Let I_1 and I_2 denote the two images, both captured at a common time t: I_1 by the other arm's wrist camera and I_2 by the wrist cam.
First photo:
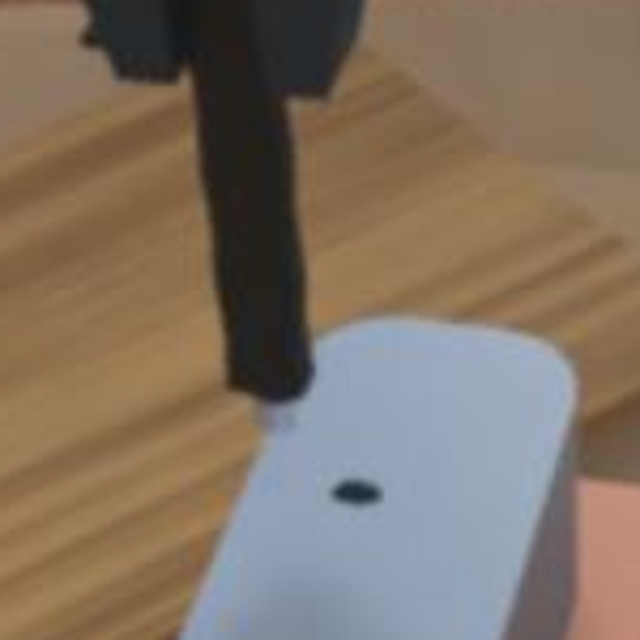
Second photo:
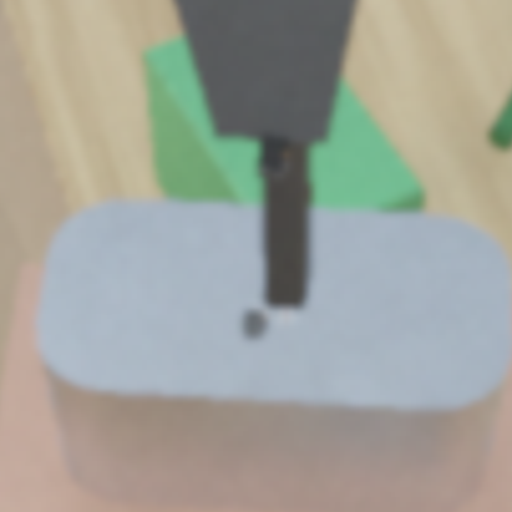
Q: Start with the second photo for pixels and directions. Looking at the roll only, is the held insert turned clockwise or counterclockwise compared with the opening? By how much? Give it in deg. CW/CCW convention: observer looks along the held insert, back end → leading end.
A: Can't tell exactly from this view: somewhere between 29.0 deg clockwise and 3.0 deg counterclockwise. A closer look or another angle would help.
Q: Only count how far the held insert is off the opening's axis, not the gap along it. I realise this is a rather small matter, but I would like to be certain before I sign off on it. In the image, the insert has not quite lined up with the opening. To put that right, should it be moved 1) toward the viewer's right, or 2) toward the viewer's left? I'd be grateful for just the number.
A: 2
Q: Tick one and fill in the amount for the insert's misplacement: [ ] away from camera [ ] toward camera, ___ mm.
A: Toward camera, 5.3 mm
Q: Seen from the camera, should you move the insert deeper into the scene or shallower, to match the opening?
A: Deeper
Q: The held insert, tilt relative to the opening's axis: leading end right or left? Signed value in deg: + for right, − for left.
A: 0.6
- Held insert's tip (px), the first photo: x=276, y=423
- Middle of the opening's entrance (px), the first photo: x=356, y=491
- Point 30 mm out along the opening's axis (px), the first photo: x=331, y=206
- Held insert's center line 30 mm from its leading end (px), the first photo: x=242, y=115
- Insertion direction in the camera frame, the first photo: [0.06, 0.71, 0.70]
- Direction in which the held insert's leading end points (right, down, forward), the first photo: [0.06, 0.72, 0.70]
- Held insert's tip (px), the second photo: x=287, y=309
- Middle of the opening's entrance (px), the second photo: x=254, y=322
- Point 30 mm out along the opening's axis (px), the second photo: x=250, y=138
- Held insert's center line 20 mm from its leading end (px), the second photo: x=286, y=182
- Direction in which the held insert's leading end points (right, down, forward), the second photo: [0.01, 0.51, 0.86]
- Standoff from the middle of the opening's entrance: 10.2 mm
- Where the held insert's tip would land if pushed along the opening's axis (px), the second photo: x=287, y=364
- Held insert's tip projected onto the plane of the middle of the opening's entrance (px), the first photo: x=286, y=514
